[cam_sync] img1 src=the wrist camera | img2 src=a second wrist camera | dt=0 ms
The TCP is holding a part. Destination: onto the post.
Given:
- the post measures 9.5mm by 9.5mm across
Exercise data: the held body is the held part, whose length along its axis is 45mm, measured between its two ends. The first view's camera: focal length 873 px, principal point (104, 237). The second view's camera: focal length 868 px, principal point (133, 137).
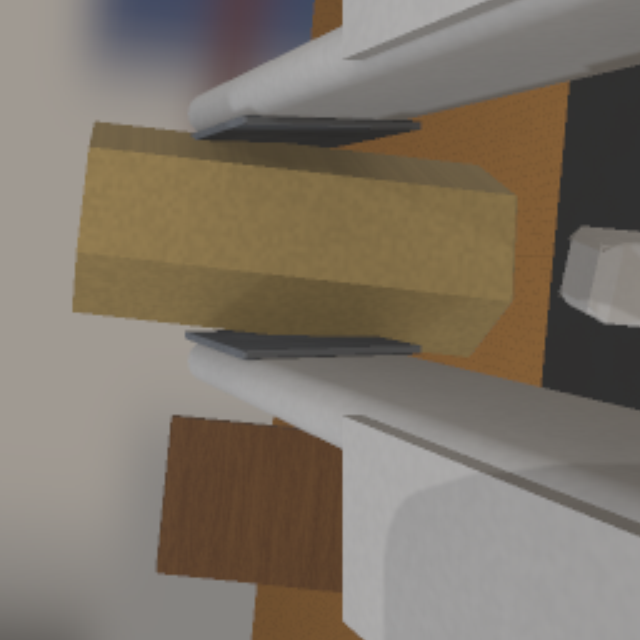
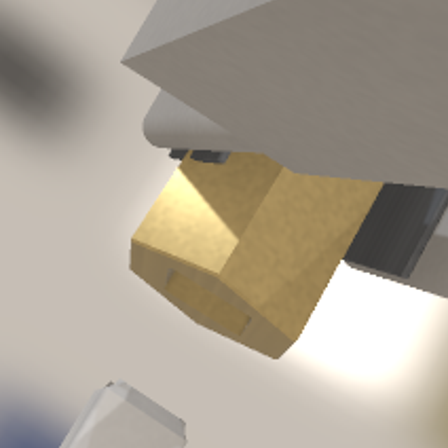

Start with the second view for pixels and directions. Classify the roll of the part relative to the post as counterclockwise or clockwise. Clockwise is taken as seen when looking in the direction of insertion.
clockwise
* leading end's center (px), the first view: (476, 259)
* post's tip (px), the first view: (579, 271)
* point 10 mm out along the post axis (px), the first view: (492, 262)
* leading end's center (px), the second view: (205, 303)
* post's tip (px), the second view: (146, 401)
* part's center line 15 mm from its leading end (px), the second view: (272, 191)
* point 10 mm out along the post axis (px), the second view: (195, 317)
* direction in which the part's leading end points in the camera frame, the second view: [-0.53, 0.77, -0.35]
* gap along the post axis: 11.9 mm
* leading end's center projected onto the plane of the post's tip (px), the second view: (147, 401)
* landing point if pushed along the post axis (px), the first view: (579, 270)
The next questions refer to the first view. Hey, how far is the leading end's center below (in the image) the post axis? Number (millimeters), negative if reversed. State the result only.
-0.1
